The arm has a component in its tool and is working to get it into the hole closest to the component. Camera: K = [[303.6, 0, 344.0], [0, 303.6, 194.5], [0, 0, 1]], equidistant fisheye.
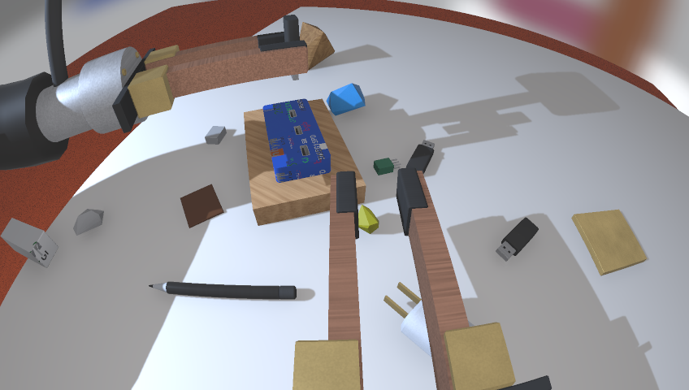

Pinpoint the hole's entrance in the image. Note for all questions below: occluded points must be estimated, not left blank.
[298, 130]
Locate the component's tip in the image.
[294, 77]
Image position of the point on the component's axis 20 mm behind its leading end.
[292, 53]
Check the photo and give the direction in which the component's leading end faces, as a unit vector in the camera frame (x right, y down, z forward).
[-0.02, 0.68, 0.74]
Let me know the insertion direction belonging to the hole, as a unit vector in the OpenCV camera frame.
[-0.02, 0.68, 0.74]
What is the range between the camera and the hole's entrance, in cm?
26.2 cm
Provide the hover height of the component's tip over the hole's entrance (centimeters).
5.01
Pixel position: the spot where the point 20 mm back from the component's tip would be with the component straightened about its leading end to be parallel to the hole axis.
[292, 53]
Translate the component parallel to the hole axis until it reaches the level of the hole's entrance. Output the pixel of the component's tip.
[299, 130]
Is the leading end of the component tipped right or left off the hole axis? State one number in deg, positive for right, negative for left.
0.0
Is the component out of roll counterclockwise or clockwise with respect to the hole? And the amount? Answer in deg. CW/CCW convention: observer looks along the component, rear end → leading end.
Unclear from this view: somewhere between 25.0 degrees clockwise and 5.0 degrees counterclockwise. A closer look or another angle would help.
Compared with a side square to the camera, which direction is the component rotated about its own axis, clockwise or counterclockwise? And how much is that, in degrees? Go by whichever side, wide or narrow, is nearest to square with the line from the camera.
Can't tell exactly from this view: somewhere between 16.0 degrees clockwise and 13.0 degrees counterclockwise. I'd look again from closer, or from another side.
